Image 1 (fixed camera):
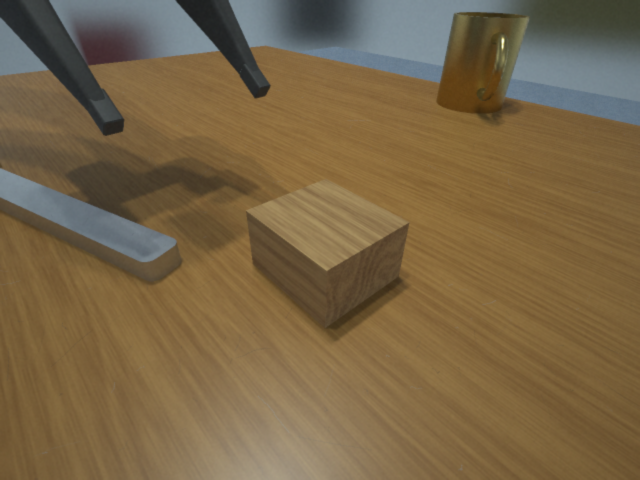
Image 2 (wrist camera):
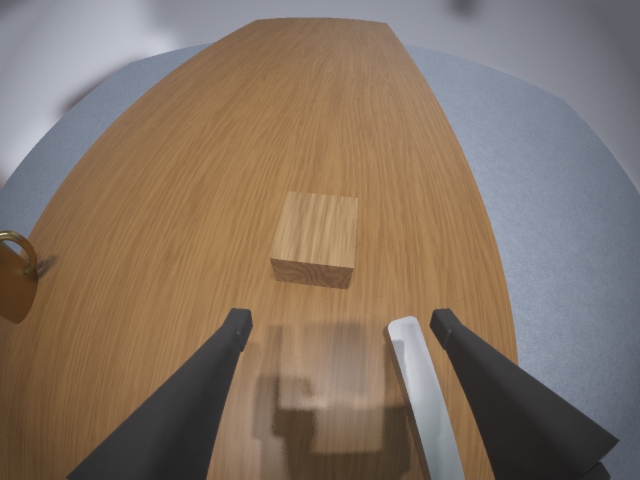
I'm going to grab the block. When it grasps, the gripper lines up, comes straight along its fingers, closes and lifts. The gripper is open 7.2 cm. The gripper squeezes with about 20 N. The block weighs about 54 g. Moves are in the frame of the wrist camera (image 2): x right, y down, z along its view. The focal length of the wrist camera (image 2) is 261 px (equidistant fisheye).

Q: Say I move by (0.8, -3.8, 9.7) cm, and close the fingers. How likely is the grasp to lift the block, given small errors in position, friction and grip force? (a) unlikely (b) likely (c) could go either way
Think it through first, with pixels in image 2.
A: Open fingertips: (295, 230) and (390, 231)
Their height above the table: 0.8 cm
Way in: a finger hits the block at (277, 254).
Answer: a
